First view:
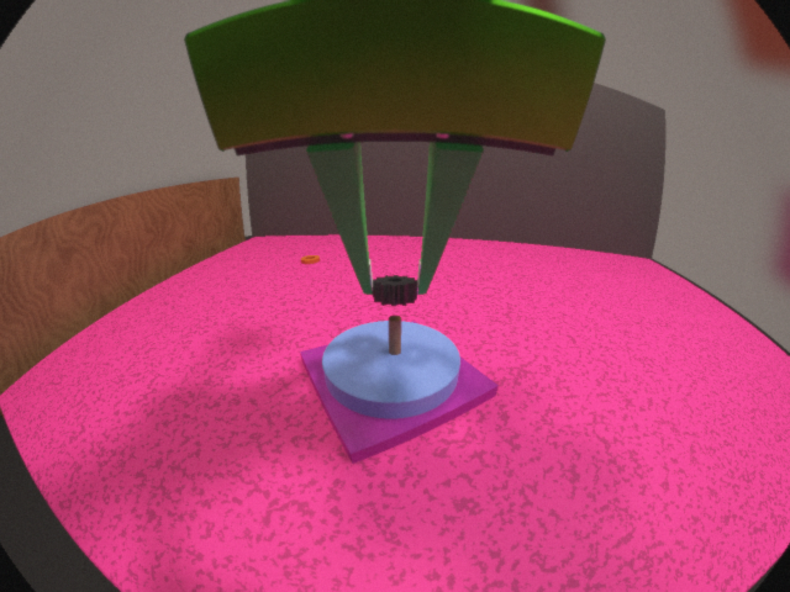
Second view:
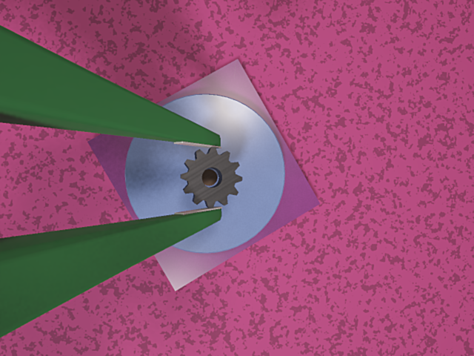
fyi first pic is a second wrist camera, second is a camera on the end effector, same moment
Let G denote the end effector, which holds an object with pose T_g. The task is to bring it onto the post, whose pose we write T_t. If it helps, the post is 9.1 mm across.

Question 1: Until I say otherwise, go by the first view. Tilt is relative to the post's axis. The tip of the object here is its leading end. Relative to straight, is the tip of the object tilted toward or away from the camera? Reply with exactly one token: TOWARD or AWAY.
TOWARD
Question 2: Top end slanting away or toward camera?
away
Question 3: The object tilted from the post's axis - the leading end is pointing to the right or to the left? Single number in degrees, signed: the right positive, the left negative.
0
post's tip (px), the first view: (394, 318)
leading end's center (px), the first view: (395, 299)
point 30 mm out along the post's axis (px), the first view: (394, 276)
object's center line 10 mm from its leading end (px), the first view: (394, 284)
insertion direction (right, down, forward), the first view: [0.00, 0.91, 0.40]
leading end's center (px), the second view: (209, 177)
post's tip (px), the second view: (209, 177)
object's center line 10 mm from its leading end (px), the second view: (211, 177)
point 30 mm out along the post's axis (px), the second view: (208, 177)
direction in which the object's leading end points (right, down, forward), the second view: [-0.20, 0.02, 0.98]
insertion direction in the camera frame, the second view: [-0.08, 0.01, 1.00]
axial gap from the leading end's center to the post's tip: 14 mm
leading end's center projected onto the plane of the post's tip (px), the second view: (209, 177)
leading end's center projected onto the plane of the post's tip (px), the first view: (395, 318)
